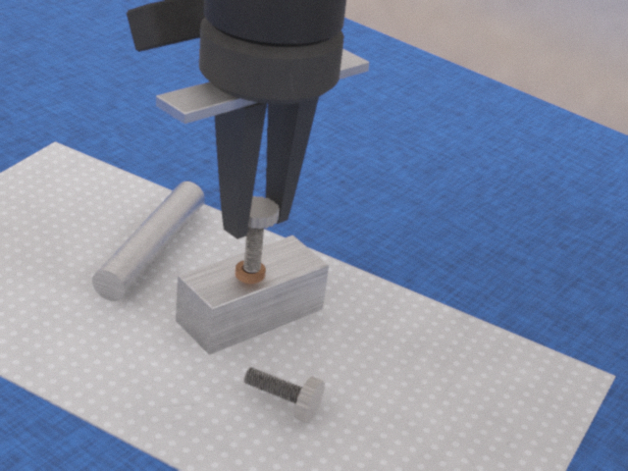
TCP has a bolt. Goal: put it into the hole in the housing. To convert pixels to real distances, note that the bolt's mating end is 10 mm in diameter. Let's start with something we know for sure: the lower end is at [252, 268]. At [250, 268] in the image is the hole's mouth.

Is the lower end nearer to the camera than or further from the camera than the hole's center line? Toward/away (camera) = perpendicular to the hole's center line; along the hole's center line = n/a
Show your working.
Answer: Lower end at [252, 268], hole at [250, 268]
Gap along the axis ≈ 2.0 mm
Pushed straight in, it lands at [251, 270]
Its miss has a component of 2.4 px nearer to the camera
Scale that way ≈ 1.04 px/mm
Offset = 2.4 / 1.04 = 2.3 mm
Final answer: Nearer
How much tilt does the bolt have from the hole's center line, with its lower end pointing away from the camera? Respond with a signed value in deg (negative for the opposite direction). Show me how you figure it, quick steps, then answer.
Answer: If it were straight, the bolt would be seen about 54° from end-on
It's seen about 56° from end-on
Its upper end leans 56 - 54 = 2° further from the camera, so its lower end points nearer to the camera
Final answer: -2
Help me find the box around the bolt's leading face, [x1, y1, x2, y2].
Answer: [243, 263, 260, 272]
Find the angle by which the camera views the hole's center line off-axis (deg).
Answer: 54°
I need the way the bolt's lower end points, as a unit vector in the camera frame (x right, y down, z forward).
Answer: [-0.10, 0.85, 0.52]
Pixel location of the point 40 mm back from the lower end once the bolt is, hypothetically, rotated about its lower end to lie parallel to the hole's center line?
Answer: [257, 209]
